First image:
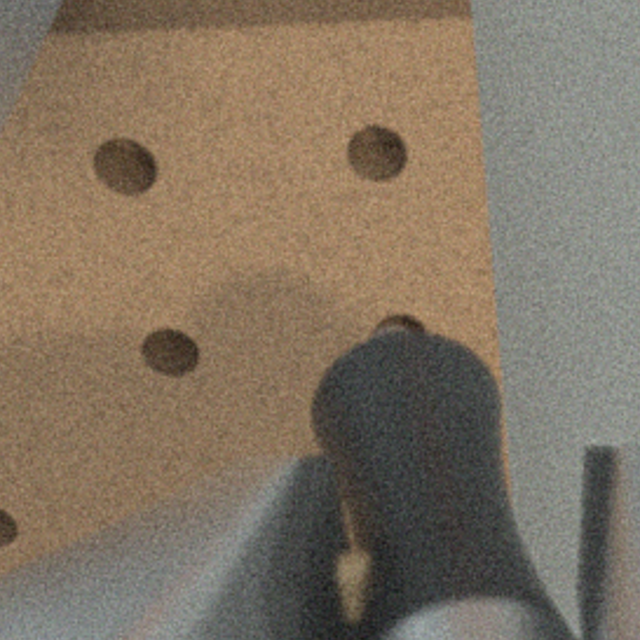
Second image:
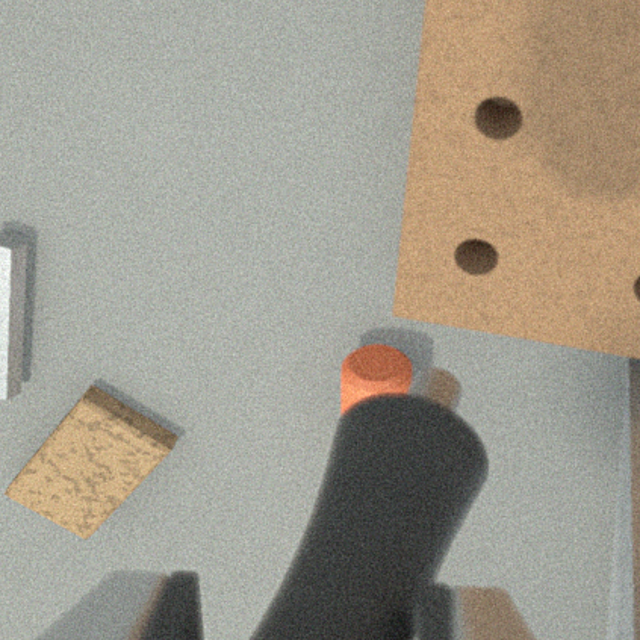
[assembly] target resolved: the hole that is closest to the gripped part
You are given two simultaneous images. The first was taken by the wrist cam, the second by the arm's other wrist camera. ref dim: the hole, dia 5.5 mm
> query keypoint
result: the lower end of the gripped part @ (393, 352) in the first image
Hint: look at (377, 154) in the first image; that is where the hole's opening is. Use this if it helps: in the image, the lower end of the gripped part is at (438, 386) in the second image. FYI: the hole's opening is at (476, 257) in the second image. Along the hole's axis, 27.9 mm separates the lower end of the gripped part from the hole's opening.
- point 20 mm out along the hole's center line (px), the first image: (375, 259)
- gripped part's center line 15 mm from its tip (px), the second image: (391, 503)
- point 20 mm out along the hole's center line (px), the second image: (454, 365)
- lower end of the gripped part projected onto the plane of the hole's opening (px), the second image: (472, 229)
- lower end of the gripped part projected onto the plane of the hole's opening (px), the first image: (393, 194)

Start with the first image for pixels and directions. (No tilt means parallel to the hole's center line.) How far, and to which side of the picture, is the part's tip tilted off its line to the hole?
7° to the left

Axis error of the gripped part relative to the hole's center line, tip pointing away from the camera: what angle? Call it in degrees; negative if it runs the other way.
+1

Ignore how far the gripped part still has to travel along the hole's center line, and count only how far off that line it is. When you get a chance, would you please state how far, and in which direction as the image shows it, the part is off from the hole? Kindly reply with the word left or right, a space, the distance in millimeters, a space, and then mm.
right 1.5 mm

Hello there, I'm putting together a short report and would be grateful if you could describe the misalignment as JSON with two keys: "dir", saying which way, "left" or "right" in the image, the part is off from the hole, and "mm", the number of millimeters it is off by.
{"dir": "right", "mm": 1.5}

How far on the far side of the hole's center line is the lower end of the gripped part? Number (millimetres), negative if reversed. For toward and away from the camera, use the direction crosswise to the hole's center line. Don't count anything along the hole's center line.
+3.8
